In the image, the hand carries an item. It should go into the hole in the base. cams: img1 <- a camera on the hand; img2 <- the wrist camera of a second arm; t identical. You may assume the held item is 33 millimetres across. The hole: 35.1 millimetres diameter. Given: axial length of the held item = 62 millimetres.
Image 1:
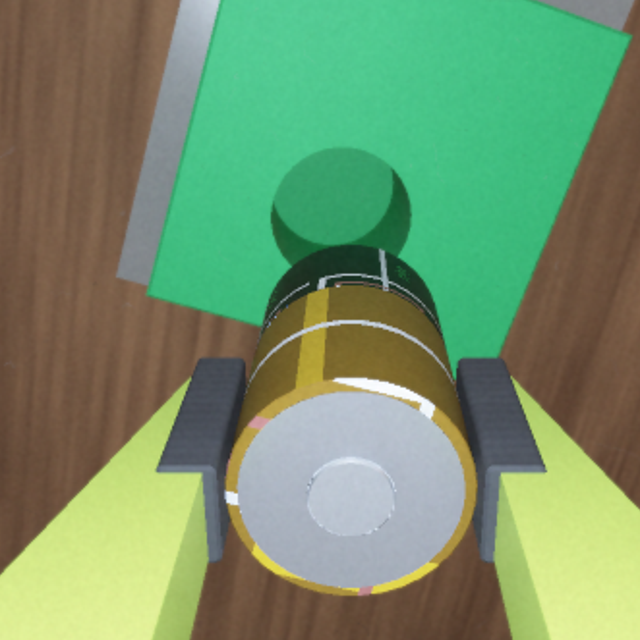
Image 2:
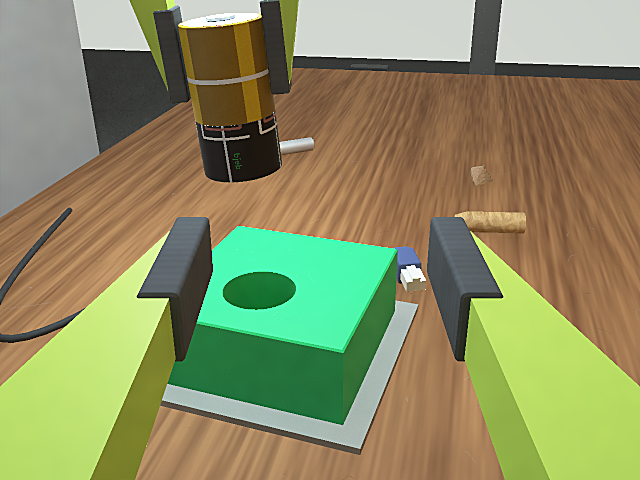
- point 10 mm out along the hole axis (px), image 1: [344, 228]
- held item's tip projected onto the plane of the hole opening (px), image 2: [252, 295]
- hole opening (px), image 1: [341, 218]
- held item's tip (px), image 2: [243, 168]
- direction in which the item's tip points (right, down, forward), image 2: [0.09, 0.89, 0.44]

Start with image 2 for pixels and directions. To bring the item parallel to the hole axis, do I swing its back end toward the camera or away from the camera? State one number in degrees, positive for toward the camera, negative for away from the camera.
1
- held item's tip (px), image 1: [351, 328]

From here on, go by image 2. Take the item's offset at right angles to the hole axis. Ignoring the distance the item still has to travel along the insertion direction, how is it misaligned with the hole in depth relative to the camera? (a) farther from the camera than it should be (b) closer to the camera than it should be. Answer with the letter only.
b

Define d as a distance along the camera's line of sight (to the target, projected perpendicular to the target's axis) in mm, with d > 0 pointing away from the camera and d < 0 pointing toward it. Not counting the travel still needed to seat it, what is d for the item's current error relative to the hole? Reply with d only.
-4.6
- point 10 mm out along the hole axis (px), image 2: [258, 271]
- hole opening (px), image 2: [259, 289]
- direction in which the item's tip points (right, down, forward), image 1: [0.00, -0.42, 0.91]
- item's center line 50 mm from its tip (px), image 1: [351, 454]
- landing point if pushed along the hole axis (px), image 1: [330, 238]

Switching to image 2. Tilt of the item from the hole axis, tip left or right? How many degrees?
right, 5°

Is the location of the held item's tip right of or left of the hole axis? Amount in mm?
left, 3.4 mm
